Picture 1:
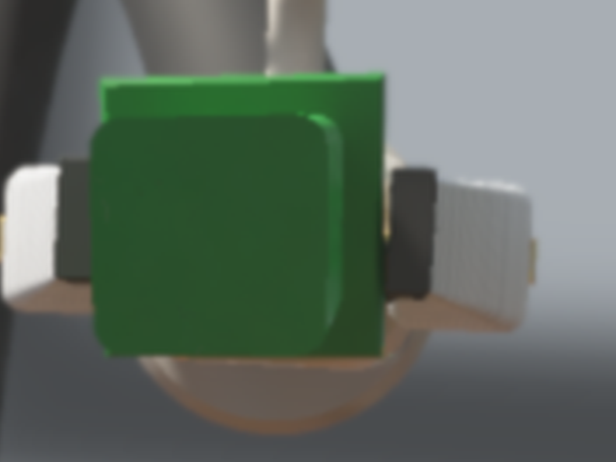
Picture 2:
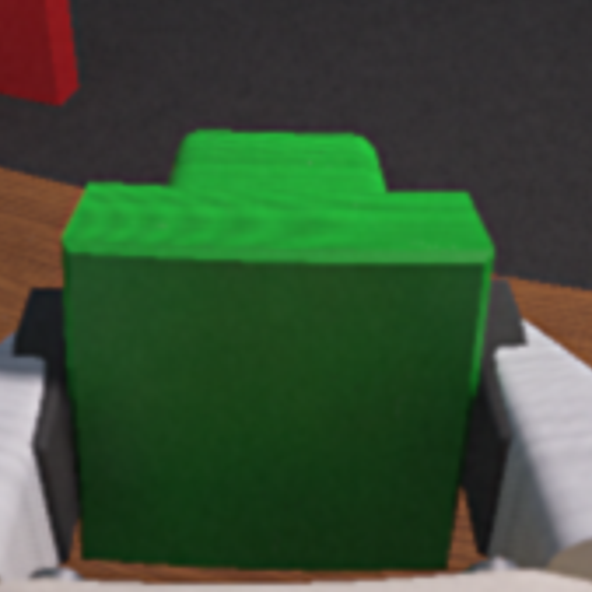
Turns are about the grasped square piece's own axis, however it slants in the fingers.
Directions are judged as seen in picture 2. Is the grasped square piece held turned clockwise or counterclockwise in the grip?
Clockwise
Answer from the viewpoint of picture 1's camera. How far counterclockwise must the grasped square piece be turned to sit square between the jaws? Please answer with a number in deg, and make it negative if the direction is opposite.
-2.6
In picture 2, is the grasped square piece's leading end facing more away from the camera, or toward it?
Away
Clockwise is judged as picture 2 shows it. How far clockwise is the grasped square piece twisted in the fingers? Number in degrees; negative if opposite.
2.6
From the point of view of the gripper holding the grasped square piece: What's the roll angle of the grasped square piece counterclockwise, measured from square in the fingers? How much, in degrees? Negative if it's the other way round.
-2.6
